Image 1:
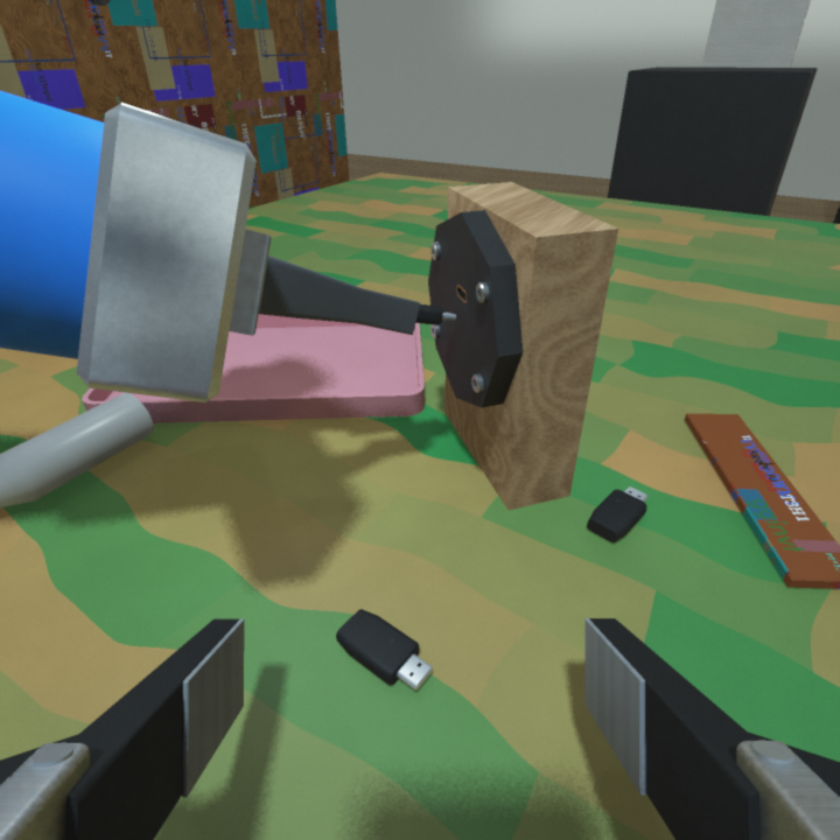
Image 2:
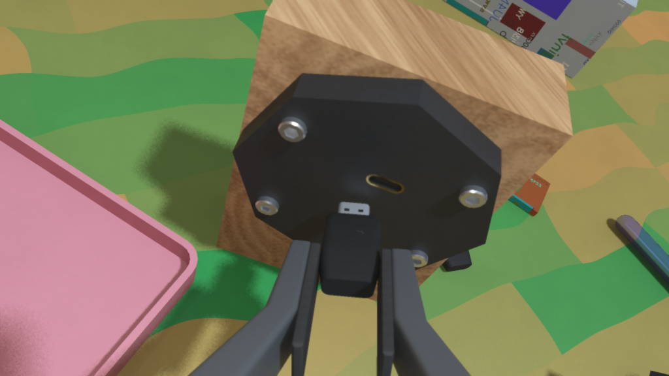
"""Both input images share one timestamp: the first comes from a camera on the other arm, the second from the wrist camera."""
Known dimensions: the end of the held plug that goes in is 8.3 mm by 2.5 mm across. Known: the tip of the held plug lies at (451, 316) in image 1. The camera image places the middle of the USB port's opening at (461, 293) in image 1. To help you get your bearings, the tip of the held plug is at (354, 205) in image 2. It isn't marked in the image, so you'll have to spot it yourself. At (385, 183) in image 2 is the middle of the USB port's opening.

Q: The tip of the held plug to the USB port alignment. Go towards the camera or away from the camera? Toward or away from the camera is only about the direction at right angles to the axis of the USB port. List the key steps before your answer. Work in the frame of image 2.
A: Image 2: tip at (354, 205), USB port at (385, 183)
Image 1: tip at (451, 316), USB port at (461, 293)
Let g be the gap along the axis, d the offset away from image 2's camera, and s the offset to the right in image 2
s ≈ -6.7 mm
In image 2 it looks 7.4 mm out along the axis: 0.76 g + 0.65 d + 0.02 s = 7.4
In image 1 it looks 8.0 mm across the axis (down is positive): 0.98 d + 0.17 s = 8.0
Solving: g = 1.9 mm, d = 9.3 mm
Answer: towards

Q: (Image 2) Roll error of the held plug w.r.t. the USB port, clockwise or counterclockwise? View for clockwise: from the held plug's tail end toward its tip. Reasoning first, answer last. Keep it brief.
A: Across its tip, its midline runs from (338, 204) to (369, 207)
Matched to the USB port, that would run from (339, 201) to (368, 210)
So it's rolled about 17° counterclockwise
Answer: counterclockwise

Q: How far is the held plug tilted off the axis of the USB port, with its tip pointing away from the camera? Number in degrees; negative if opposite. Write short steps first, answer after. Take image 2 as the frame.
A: If it were straight, the held plug would be seen about 53° from end-on
It's seen about 39° from end-on
Its tail end leans 53 - 39 = 14° towards the camera, so its tip points away from the camera
Answer: 14

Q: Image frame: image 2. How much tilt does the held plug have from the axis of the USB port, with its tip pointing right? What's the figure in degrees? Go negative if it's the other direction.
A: -6
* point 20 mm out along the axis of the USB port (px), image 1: (408, 300)
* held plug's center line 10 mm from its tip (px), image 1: (427, 314)
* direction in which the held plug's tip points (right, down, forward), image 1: [0.91, 0.02, 0.42]
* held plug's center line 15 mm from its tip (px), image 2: (351, 244)
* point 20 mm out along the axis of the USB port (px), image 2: (372, 248)
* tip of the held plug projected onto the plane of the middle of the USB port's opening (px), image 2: (355, 200)
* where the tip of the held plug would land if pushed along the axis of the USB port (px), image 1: (456, 316)

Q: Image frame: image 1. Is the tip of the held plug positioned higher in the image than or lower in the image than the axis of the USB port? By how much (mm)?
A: 7.8 mm lower

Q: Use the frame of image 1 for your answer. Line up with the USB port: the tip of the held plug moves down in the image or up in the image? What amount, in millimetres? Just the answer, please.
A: 7.8 mm up
